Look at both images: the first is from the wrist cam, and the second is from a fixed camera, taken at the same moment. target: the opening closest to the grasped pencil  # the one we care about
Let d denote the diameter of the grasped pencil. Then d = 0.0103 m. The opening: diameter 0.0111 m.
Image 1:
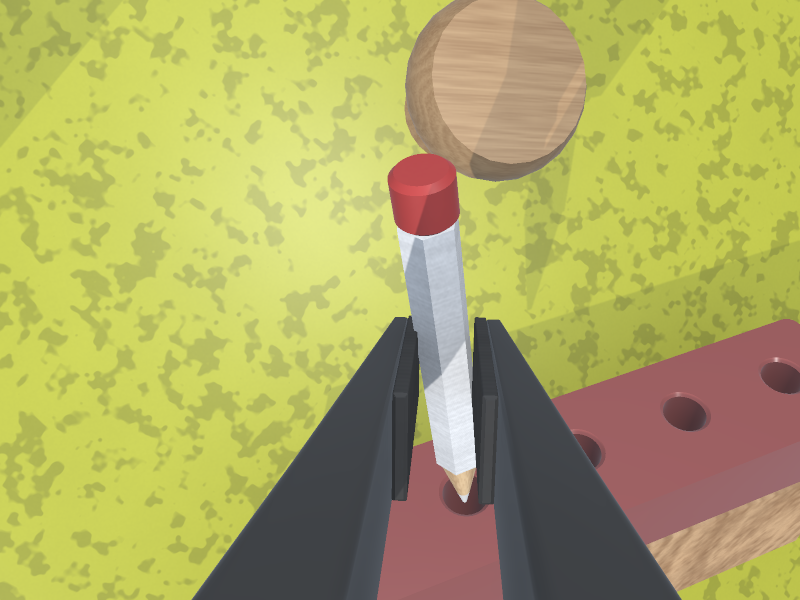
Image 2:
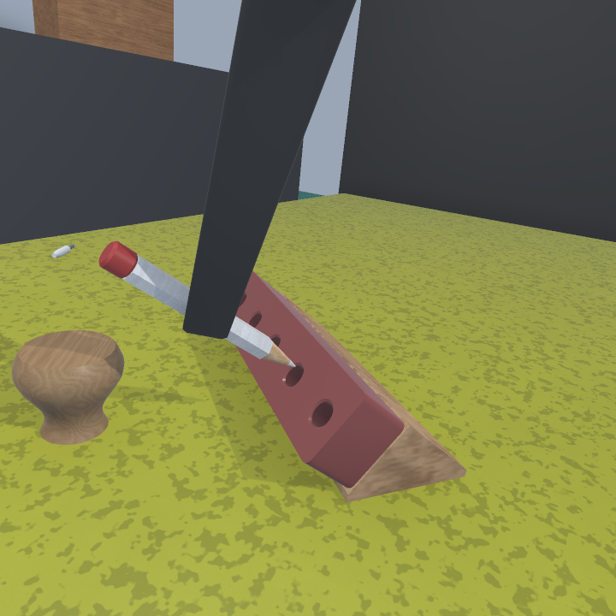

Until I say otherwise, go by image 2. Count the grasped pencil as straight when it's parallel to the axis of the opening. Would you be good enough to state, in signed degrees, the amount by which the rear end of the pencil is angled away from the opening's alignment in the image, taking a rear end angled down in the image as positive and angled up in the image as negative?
+3.8°
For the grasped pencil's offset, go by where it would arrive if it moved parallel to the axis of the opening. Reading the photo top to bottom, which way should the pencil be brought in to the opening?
Toward the bottom
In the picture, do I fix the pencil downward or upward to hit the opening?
Fix it downward in the picture.
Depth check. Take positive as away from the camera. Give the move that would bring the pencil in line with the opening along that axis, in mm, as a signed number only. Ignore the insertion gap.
+2.8
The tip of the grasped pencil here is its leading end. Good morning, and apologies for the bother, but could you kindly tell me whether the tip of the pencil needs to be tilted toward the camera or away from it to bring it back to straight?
Toward
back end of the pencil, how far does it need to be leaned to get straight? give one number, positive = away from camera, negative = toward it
+4.5°
